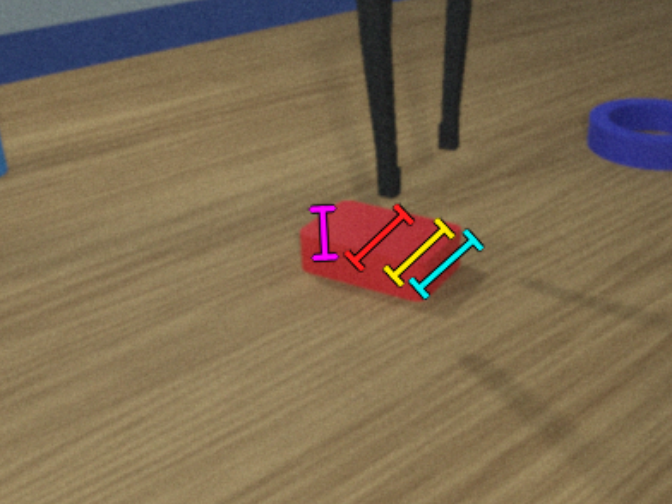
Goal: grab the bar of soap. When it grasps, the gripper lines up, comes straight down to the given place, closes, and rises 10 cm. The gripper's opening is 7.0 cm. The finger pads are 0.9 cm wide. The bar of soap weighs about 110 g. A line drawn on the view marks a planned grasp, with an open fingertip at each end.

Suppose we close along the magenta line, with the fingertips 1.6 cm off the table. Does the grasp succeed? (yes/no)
no
